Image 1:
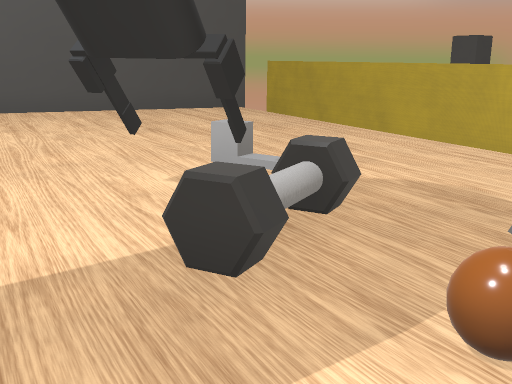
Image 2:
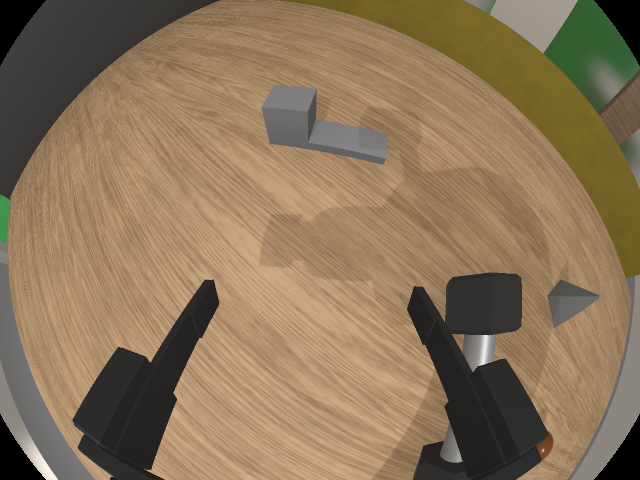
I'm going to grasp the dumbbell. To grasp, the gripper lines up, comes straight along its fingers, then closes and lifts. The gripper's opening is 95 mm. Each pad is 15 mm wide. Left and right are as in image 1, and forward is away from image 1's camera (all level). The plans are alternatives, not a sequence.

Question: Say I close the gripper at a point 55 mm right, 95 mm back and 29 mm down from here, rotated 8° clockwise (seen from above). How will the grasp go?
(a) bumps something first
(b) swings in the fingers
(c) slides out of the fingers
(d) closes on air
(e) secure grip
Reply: e

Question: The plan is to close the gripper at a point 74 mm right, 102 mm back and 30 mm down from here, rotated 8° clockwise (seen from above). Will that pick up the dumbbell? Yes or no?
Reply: Yes

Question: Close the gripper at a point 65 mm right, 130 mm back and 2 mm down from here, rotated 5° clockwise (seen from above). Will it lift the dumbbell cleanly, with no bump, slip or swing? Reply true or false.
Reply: false

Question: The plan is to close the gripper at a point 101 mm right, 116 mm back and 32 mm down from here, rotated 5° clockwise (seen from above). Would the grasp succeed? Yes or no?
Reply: Yes

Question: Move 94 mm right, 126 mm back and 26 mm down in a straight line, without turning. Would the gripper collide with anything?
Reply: Yes

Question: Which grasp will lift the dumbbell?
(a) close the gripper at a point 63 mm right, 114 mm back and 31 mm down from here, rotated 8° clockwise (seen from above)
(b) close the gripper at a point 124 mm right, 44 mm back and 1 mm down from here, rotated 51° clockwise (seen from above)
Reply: (a)
